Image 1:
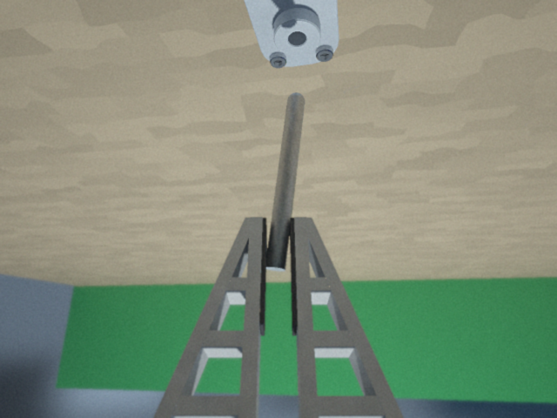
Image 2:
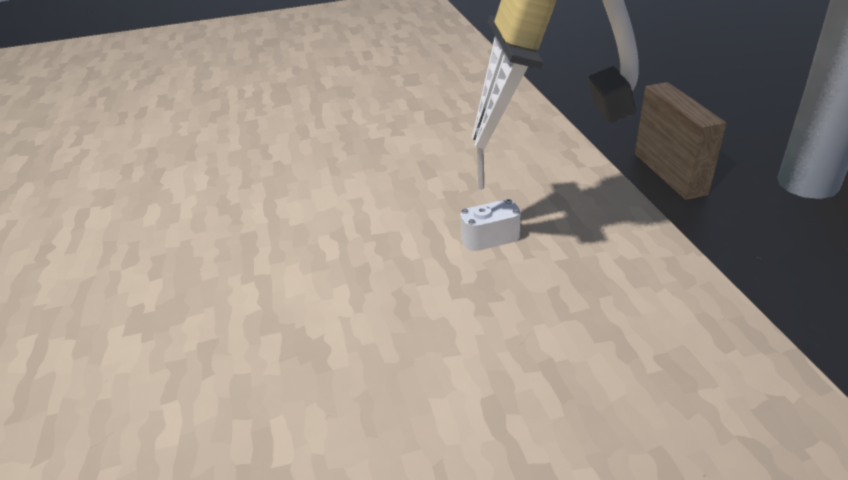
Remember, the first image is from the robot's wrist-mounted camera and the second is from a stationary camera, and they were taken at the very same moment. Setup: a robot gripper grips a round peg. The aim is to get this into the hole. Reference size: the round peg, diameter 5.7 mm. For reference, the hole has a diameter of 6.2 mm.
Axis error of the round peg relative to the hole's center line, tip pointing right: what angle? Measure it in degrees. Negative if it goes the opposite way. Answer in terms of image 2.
1.1

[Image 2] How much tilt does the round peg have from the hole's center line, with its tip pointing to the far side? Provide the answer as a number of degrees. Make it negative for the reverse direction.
-6.9

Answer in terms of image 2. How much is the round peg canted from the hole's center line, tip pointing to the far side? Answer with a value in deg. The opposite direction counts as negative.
-6.9
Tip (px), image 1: (296, 94)
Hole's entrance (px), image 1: (297, 39)
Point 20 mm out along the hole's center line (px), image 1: (298, 89)
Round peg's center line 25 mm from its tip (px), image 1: (288, 165)
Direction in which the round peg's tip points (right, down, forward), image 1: [0.12, -0.94, 0.32]
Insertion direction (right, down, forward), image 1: [0.00, -0.95, 0.32]
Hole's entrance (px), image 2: (482, 209)
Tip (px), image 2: (481, 189)
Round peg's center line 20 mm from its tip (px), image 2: (480, 168)
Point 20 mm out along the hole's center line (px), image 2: (482, 191)
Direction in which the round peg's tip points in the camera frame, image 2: [0.07, 0.86, 0.50]
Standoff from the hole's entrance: 21.5 mm
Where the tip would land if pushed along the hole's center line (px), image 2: (481, 209)
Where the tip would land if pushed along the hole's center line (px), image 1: (295, 40)
